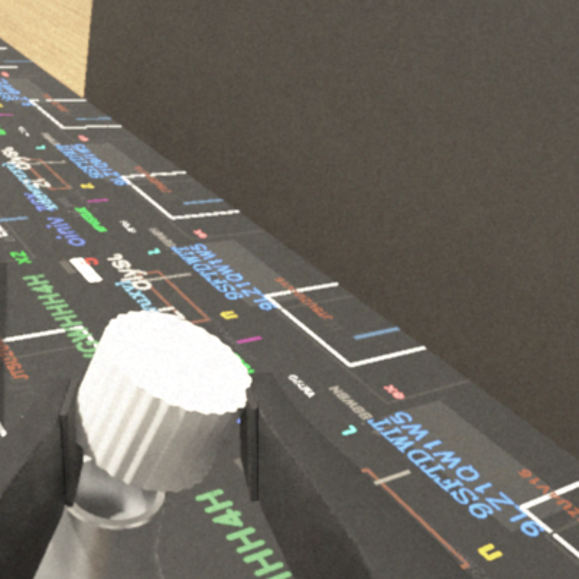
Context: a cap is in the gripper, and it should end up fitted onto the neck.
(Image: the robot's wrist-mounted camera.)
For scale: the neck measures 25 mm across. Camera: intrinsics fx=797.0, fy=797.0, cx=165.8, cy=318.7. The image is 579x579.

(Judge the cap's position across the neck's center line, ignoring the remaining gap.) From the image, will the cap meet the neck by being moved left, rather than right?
Yes
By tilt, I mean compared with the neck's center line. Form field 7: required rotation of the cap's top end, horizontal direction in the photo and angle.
Left, 14°
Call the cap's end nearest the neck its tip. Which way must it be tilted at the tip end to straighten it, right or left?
right
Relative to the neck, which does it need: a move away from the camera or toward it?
away
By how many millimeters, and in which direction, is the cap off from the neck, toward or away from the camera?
2 mm toward the camera
